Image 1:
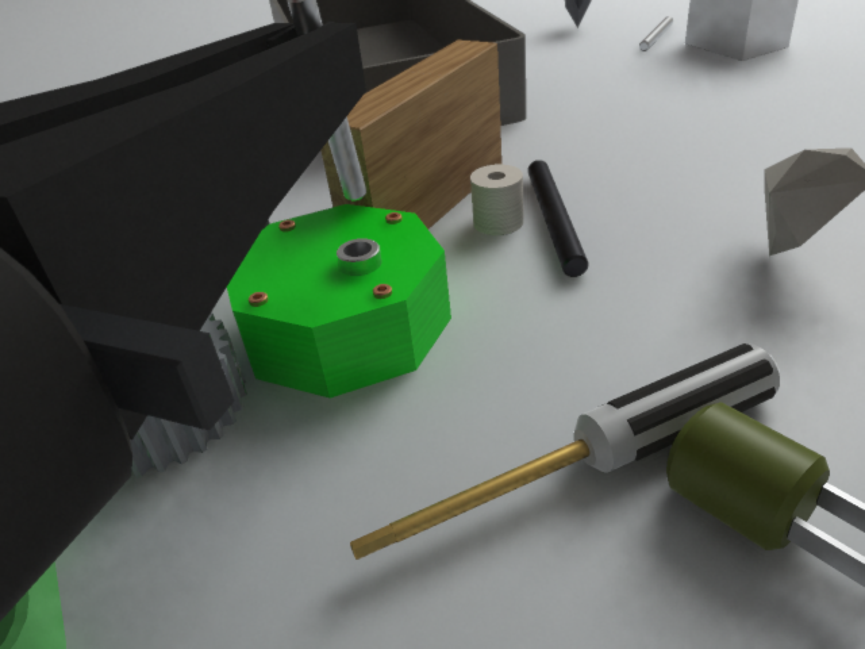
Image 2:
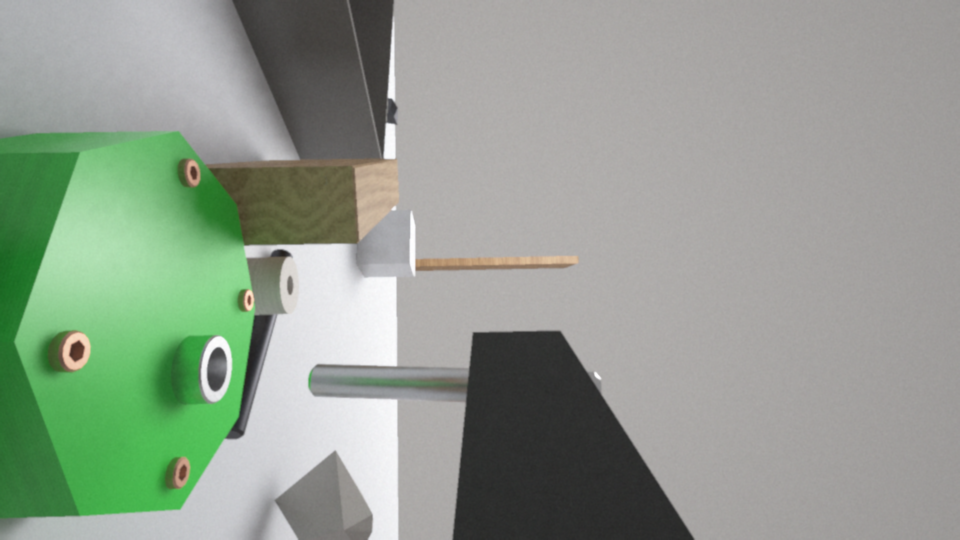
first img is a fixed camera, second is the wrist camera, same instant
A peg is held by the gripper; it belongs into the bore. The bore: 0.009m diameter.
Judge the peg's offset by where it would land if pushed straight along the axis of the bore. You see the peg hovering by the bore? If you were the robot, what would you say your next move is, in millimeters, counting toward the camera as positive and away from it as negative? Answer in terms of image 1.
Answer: -1.8 mm
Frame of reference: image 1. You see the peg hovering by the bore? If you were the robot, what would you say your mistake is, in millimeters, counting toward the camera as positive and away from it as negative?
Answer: +1.8 mm
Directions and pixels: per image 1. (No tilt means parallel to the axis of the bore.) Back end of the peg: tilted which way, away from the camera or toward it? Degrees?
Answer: Toward the camera, 5.1°
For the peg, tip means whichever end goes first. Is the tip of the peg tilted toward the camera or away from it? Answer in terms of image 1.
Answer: away
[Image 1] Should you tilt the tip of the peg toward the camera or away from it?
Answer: toward
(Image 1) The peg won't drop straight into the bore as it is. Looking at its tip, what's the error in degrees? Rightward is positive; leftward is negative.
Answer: +4.7°
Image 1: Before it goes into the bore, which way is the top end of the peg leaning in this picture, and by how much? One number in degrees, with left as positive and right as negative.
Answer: 4.7°
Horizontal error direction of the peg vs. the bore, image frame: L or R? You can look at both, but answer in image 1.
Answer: R
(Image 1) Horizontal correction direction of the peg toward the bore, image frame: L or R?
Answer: L
